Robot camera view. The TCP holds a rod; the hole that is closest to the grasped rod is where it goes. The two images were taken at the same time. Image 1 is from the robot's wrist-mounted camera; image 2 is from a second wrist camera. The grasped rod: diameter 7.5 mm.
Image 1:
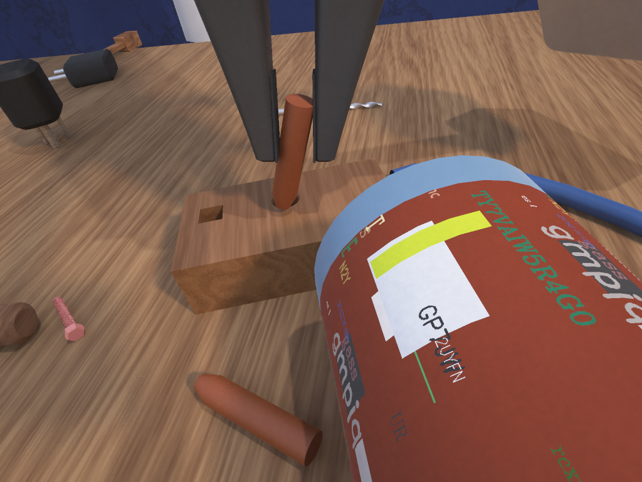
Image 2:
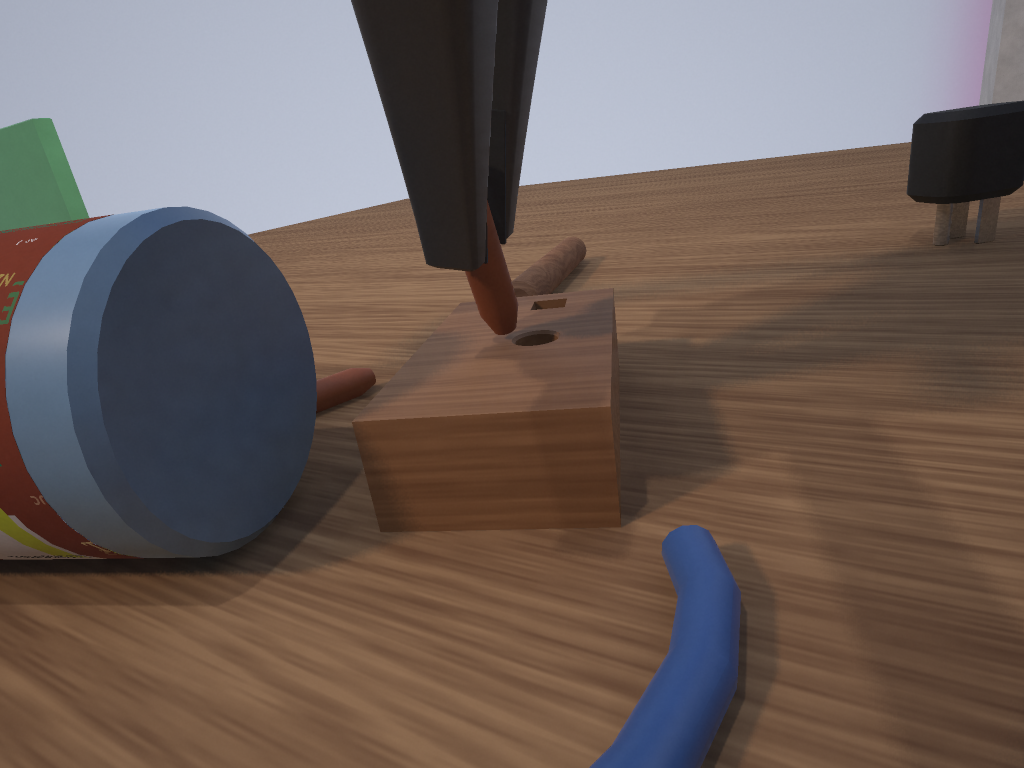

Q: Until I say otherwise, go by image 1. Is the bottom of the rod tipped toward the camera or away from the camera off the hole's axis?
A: away
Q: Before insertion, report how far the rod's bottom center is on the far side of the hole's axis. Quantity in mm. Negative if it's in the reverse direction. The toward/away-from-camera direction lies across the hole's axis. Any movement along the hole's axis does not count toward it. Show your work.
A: Image 1: bottom at (282, 205), hole at (285, 199)
Image 2: bottom at (505, 328), hole at (536, 337)
Let g be the gap along the axis, d the offset away from image 1's camera, and s the offset to the right in image 1
s ≈ -1.3 mm
In image 1 it looks -1.5 mm out along the axis: 0.82 g + 0.57 d = -1.5
In image 2 it looks -5.6 mm across the axis (right is positive): 0.99 d - 0.11 s = -5.6
Solving: g = 2.2 mm, d = -5.8 mm
So: -5.8
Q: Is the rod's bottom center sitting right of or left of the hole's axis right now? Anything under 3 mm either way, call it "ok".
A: ok
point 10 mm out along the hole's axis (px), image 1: (279, 172)
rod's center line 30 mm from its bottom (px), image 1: (298, 113)
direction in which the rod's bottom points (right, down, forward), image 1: [-0.20, 0.71, 0.68]
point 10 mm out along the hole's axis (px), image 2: (529, 286)
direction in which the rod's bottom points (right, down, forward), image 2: [0.25, 0.74, 0.62]
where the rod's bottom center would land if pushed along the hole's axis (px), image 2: (506, 338)
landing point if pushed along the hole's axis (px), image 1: (284, 210)
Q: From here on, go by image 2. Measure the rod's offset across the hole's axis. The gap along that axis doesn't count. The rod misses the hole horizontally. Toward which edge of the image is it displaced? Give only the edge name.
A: left
